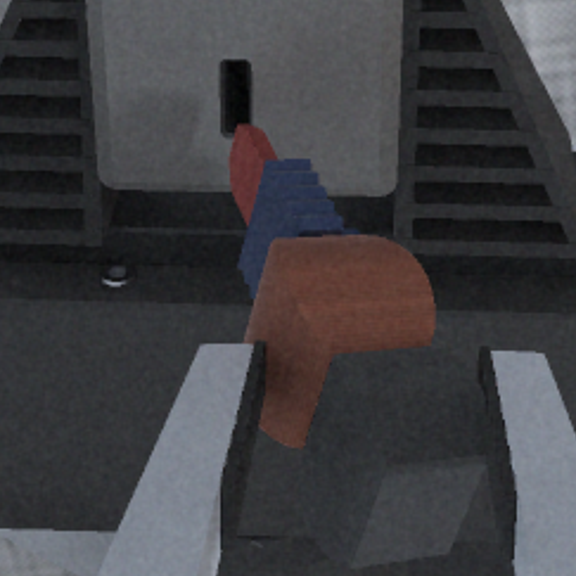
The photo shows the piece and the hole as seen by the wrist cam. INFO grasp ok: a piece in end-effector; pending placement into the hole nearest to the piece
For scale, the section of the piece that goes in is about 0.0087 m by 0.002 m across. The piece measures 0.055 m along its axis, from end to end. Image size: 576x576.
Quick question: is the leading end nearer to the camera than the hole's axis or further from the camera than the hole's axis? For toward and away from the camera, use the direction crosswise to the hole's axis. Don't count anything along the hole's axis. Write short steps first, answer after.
Leading end at [237, 142], hole at [236, 99]
Gap along the axis ≈ 7.7 mm
Pushed straight in, it lands at [244, 112]
Its miss has a component of 11.0 px further from the camera
Scale that way ≈ 7.53 px/mm
Offset = 11.0 / 7.53 = 1.5 mm
Final answer: further
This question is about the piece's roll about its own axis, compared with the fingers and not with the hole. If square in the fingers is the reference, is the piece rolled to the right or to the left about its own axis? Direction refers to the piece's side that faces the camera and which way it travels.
right
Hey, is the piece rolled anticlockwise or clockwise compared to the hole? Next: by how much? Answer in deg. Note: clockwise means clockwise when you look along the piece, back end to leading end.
clockwise, 12 degrees
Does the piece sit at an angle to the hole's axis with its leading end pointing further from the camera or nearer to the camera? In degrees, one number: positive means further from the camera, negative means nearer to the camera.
-7
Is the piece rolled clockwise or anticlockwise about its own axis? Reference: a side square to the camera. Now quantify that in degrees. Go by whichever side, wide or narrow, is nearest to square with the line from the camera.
clockwise, 32 degrees
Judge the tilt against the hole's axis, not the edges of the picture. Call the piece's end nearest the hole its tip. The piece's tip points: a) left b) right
a
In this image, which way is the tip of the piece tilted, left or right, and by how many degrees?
Left, 24 degrees
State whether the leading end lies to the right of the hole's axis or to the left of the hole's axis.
right
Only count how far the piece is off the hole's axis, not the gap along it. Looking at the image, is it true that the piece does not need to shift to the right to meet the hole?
Yes
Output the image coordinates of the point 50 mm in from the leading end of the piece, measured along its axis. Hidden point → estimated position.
[400, 472]
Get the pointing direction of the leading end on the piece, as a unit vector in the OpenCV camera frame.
[-0.36, -0.59, 0.73]
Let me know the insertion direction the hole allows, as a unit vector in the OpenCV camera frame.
[0.02, -0.45, 0.89]
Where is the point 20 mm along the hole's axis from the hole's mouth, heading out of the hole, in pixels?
[217, 180]
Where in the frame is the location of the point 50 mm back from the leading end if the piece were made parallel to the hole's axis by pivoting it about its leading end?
[179, 413]
